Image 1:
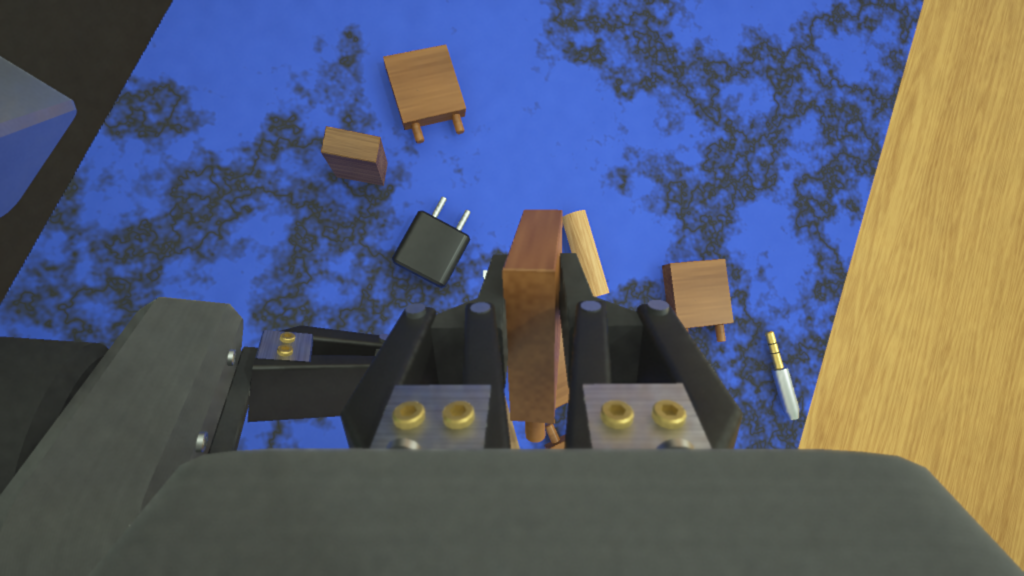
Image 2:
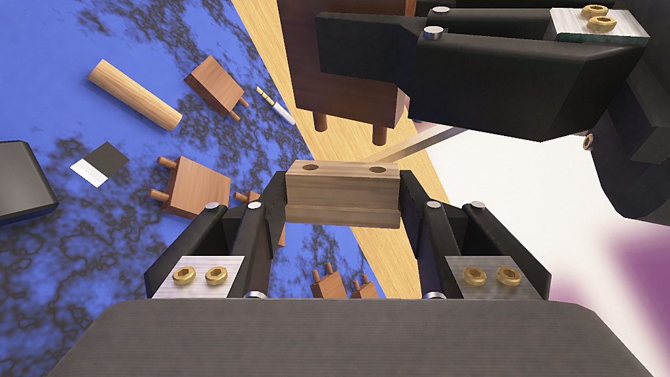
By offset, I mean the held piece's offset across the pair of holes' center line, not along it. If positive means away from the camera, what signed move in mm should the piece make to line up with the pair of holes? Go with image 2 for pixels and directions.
-15 mm
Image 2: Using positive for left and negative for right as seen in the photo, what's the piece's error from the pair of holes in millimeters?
-3 mm
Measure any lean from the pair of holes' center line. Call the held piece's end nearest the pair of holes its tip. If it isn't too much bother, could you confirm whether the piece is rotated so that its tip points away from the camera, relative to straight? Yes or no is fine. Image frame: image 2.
Yes
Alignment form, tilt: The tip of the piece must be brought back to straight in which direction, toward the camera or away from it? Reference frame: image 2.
The tip must be brought back 22° toward the camera.
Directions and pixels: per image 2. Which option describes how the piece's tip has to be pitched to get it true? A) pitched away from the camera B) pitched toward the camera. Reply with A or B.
B
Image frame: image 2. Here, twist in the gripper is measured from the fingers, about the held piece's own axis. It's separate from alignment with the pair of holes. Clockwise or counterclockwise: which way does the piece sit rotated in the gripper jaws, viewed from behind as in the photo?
Clockwise
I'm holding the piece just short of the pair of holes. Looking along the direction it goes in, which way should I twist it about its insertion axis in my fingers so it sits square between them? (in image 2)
Counterclockwise
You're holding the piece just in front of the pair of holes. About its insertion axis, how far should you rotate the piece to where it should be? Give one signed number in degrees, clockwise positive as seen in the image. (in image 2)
-19°
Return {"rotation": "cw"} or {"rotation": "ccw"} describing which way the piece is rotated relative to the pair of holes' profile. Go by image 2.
{"rotation": "cw"}
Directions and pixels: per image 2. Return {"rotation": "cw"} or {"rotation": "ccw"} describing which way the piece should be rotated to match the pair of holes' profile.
{"rotation": "ccw"}
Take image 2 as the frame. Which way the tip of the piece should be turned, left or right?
It should be turned to the left.
